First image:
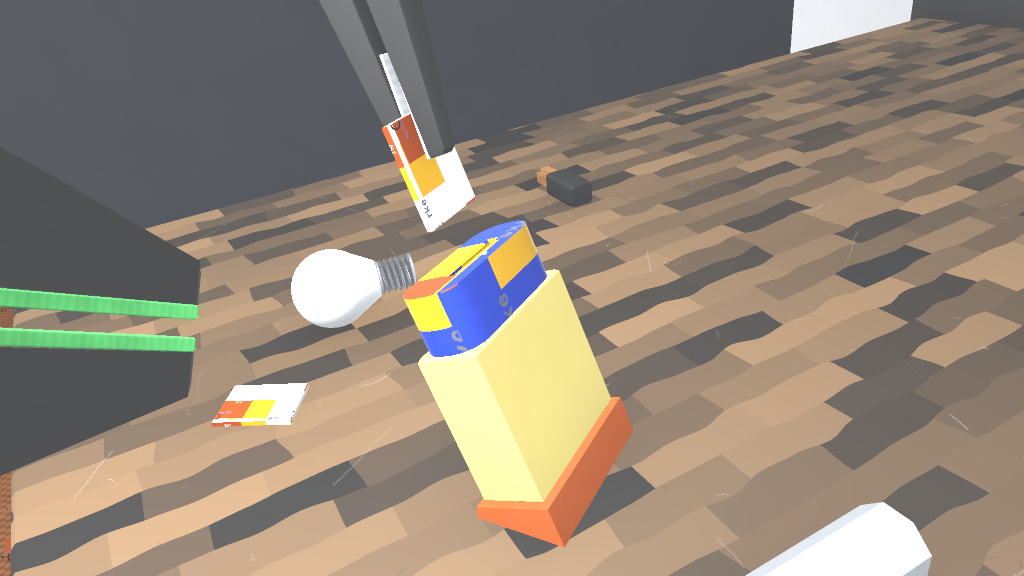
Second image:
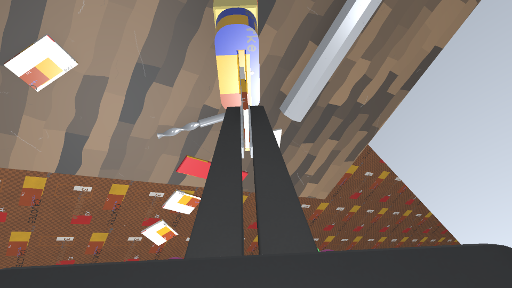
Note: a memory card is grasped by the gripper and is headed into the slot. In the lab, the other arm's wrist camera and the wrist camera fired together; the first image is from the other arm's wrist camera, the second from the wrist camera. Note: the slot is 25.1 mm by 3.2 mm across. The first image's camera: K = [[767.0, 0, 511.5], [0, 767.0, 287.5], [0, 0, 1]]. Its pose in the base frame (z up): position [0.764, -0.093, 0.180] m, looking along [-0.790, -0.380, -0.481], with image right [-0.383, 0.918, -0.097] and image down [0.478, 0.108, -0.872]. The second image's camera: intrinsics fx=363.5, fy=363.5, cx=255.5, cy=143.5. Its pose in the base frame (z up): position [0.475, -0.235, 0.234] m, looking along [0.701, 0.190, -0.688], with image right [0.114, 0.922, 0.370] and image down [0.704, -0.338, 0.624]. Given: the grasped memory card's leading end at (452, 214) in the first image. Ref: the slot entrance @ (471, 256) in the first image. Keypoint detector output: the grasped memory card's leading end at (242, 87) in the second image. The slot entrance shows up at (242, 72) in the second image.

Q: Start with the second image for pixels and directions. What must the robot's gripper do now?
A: It's lined up and straight, so guide it straight in.
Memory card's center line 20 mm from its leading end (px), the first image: (426, 152)
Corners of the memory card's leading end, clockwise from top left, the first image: (427, 232), (470, 199), (475, 198), (433, 231)
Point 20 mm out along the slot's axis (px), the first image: (444, 196)
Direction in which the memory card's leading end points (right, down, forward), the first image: [0.36, 0.87, 0.34]
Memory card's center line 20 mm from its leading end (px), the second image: (245, 113)
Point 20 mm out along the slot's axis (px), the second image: (243, 95)
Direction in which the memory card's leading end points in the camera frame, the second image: [-0.08, -0.69, 0.72]
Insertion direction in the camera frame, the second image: [-0.05, -0.68, 0.73]
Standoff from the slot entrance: 14 mm
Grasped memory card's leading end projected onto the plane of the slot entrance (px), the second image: (242, 72)
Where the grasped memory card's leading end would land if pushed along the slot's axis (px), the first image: (471, 256)
